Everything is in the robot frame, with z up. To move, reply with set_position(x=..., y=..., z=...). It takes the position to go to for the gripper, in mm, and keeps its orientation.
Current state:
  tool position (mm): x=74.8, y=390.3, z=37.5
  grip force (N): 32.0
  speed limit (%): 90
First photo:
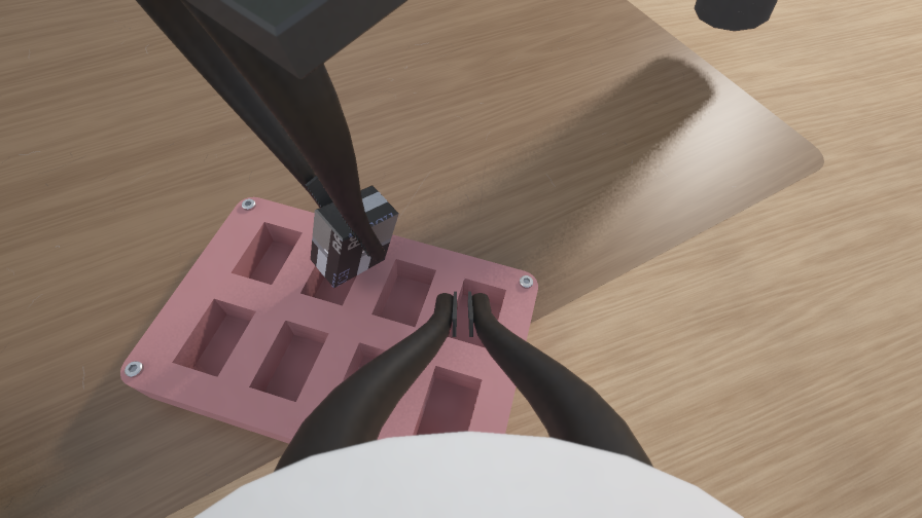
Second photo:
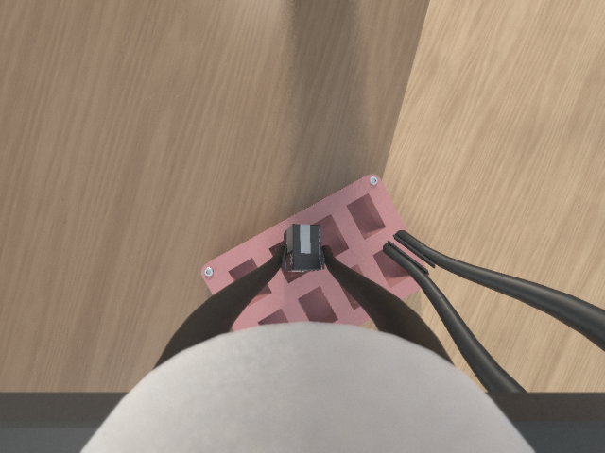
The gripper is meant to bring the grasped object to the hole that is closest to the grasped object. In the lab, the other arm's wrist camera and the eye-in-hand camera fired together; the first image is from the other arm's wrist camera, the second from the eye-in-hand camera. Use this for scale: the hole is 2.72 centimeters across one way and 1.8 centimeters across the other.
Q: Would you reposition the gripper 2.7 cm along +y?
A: set_position(x=74.8, y=417.3, z=37.5)

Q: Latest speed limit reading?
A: 90%
